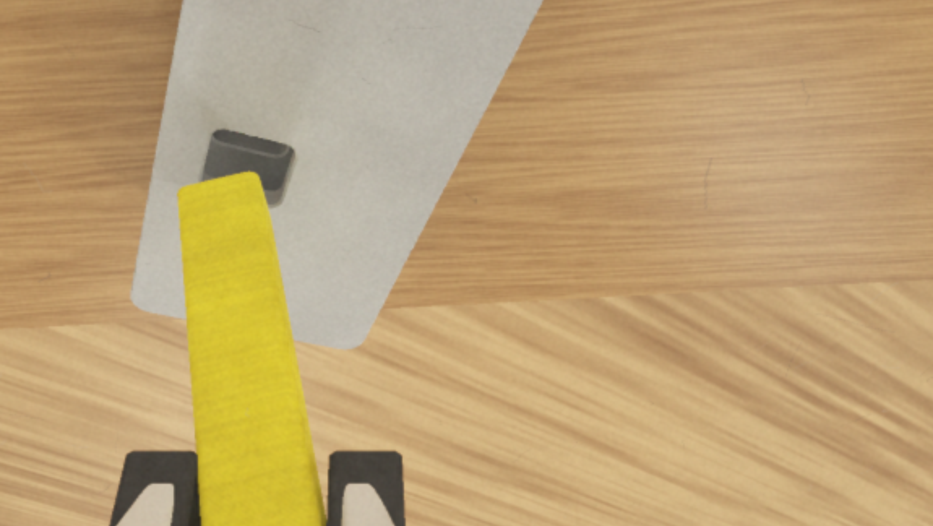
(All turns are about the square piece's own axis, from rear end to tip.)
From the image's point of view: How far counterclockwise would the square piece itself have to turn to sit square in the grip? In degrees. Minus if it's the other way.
-6.5
